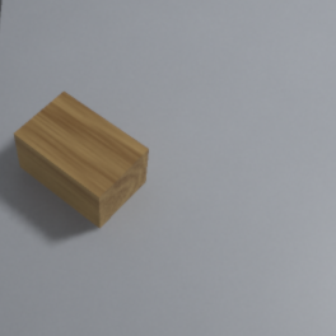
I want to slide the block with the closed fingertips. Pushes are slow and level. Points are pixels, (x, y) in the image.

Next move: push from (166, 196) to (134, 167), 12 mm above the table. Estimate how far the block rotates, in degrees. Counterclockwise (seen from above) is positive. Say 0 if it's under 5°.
17
